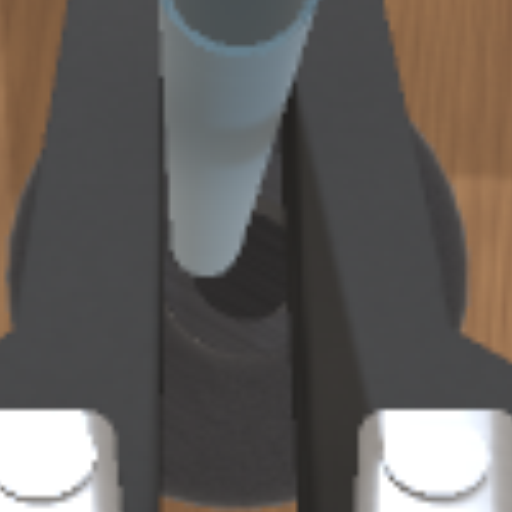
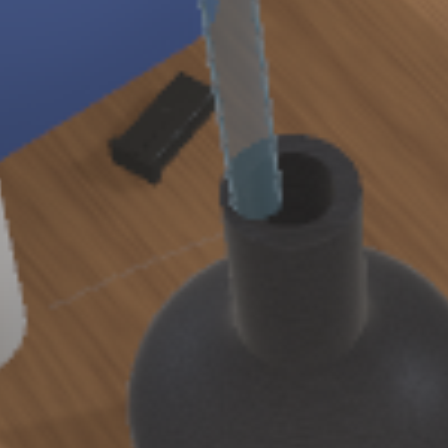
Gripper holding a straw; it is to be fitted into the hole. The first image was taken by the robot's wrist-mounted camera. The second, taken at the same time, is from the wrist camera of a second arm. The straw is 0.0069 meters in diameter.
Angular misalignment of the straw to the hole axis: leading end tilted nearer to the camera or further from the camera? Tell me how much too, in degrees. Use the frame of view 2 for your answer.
2° nearer

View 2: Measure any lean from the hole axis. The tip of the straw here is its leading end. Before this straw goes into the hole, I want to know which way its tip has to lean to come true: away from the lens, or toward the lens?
Away from the lens

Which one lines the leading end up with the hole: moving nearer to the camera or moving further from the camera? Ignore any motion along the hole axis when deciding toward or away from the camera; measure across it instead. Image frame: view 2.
further
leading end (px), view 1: (205, 241)
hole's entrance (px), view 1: (251, 258)
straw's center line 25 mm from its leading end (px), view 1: (208, 221)
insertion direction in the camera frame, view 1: [-0.03, 0.17, 0.98]
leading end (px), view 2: (256, 198)
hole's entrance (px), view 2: (290, 189)
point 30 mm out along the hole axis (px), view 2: (279, 43)
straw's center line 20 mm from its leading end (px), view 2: (242, 101)
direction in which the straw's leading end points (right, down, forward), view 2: [0.04, 0.53, 0.85]
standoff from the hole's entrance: 0.3 mm
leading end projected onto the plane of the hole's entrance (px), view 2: (256, 200)
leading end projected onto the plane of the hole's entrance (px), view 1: (205, 241)
